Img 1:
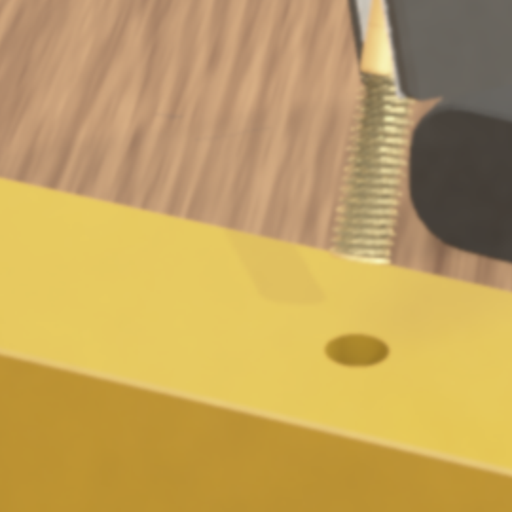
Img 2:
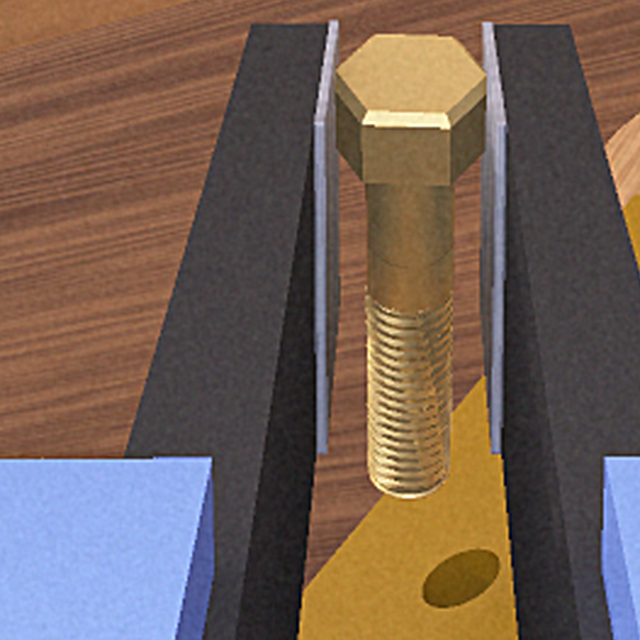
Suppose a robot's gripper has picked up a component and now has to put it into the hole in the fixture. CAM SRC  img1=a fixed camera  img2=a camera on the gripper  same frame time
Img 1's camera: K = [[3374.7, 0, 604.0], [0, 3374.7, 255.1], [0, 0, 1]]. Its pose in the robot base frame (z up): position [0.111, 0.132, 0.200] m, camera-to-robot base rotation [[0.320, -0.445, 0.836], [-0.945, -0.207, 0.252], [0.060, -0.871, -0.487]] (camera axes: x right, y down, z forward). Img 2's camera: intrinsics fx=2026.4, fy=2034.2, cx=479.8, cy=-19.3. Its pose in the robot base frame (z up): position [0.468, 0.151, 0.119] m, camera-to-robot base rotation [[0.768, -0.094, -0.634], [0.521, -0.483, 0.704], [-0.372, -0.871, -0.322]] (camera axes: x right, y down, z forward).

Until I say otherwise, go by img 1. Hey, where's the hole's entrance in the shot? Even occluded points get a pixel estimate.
[356, 350]
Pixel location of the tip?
[359, 260]
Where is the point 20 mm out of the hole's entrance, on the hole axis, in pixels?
[362, 165]
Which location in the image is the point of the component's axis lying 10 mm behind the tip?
[377, 155]
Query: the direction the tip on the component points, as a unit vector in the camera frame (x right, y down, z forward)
[-0.17, 0.98, 0.06]
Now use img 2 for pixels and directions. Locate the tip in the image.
[409, 470]
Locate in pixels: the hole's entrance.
[460, 578]
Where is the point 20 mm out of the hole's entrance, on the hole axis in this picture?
[353, 355]
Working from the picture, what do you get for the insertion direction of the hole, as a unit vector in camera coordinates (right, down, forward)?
[0.37, 0.87, 0.32]
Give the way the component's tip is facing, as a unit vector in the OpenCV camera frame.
[-0.02, 0.84, 0.55]
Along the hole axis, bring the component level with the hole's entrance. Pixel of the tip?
[460, 577]
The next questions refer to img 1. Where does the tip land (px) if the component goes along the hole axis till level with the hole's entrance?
[356, 350]
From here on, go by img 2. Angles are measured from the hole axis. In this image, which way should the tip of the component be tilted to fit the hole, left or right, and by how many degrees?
Right, 18 degrees
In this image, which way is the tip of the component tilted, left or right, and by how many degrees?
Left, 18 degrees
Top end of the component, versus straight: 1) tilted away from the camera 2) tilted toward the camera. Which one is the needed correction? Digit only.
1
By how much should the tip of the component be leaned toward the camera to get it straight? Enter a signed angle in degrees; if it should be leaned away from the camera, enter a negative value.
20°
